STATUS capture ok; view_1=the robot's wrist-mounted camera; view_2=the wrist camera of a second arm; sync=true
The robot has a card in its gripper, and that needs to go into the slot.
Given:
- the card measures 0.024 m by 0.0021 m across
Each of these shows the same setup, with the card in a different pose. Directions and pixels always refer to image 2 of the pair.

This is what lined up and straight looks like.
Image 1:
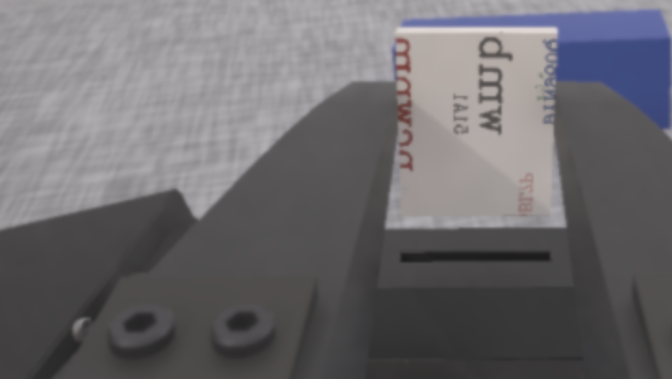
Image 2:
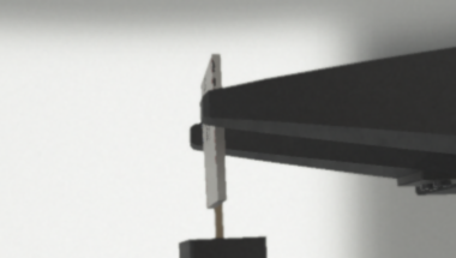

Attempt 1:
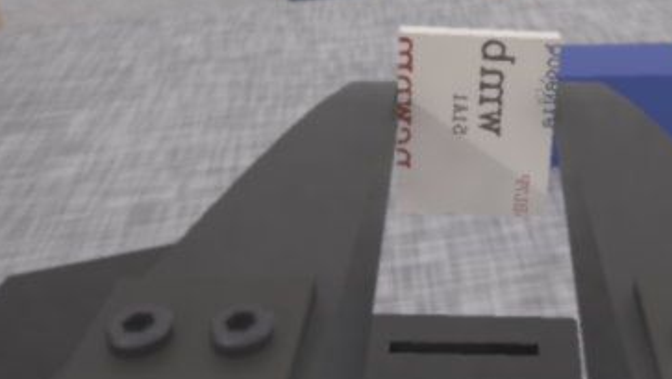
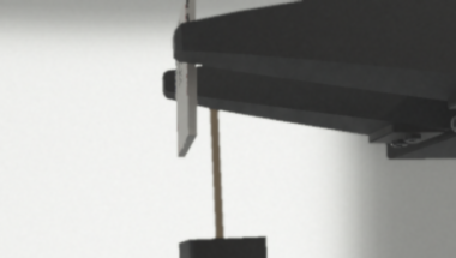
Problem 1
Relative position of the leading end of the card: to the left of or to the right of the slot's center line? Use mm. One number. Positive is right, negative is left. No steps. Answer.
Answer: -6.4

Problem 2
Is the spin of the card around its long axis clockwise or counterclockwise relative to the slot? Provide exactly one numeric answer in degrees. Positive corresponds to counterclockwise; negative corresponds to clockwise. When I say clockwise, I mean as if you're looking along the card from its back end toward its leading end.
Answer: 2

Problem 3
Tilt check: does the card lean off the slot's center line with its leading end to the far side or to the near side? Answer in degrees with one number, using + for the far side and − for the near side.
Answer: -3
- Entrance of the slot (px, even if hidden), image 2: (217,239)
